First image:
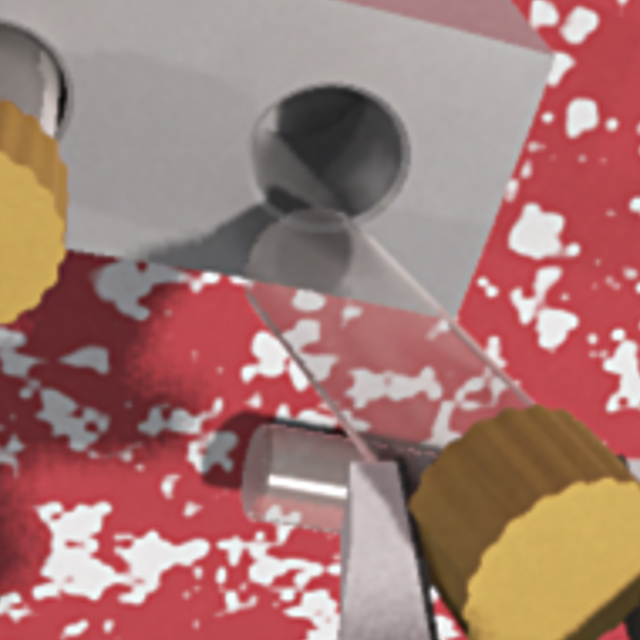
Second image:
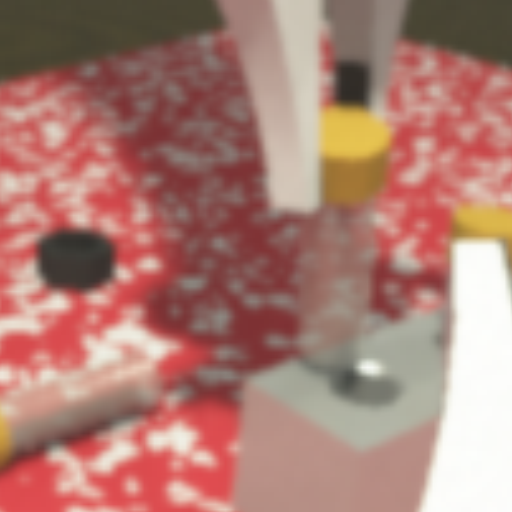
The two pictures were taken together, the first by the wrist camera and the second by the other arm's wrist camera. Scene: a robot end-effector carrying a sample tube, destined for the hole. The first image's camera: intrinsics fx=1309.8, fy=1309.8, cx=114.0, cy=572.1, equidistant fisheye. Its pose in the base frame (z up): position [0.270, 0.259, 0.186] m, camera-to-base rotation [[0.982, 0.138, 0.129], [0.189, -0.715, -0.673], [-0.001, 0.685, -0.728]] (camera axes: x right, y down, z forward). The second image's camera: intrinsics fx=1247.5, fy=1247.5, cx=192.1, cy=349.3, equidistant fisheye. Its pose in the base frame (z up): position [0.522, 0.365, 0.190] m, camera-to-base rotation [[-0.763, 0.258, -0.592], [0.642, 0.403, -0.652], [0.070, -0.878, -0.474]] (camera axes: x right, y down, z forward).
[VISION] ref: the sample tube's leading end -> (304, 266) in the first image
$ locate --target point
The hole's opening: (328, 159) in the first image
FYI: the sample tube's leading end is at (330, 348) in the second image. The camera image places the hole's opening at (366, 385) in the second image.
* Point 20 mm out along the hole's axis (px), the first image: (352, 236)
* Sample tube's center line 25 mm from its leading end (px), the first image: (387, 360)
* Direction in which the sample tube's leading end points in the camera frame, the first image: [-0.25, -0.60, 0.76]
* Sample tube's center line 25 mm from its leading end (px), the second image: (335, 271)
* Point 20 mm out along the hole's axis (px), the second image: (377, 313)
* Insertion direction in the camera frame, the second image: [-0.07, 0.88, 0.47]
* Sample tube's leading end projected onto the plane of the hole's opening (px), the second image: (328, 363)
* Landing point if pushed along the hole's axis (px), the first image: (300, 249)

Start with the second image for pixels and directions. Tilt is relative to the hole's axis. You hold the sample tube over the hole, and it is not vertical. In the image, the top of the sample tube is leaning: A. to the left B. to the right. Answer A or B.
A

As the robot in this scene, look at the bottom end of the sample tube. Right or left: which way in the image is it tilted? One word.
right

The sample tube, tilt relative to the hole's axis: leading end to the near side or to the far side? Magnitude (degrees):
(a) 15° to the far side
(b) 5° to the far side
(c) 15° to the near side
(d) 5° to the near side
a

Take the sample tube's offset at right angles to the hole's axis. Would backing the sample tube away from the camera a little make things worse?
Yes
